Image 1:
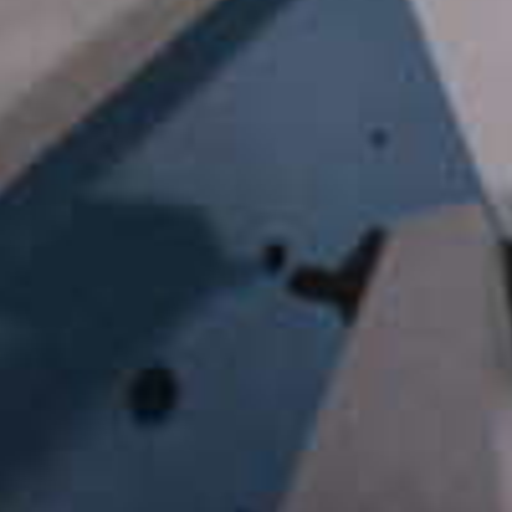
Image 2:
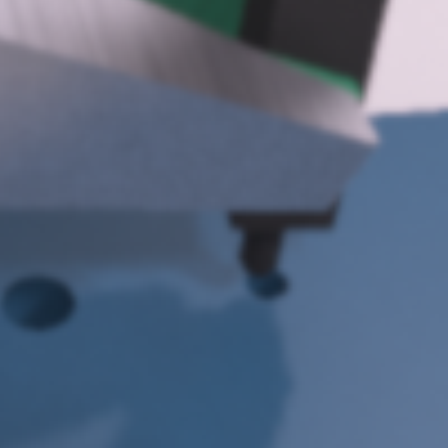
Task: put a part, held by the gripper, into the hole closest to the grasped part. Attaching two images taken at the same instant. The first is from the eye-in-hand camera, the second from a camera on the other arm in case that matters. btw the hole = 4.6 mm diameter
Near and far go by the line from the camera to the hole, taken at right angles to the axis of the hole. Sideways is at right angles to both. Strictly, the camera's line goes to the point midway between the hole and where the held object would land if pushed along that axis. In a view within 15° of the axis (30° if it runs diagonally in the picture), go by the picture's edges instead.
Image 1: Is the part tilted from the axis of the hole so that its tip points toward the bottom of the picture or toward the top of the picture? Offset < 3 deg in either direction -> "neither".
down

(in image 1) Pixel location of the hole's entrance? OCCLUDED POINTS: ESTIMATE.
[275, 259]

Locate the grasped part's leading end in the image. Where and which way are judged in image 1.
[295, 281]

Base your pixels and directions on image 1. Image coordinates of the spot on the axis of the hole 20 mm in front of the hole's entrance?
[406, 290]

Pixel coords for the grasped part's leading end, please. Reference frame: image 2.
[256, 267]

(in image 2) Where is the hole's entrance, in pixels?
[266, 283]

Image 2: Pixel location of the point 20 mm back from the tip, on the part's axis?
[288, 120]

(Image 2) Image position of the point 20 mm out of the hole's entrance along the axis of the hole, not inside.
[283, 145]

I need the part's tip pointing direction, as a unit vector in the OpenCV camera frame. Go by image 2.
[-0.13, 0.78, 0.61]

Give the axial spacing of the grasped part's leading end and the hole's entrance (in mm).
4

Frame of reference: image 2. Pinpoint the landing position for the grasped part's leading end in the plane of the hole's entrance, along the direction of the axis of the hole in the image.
[253, 292]

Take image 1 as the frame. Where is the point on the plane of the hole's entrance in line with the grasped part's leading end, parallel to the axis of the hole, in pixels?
[271, 274]
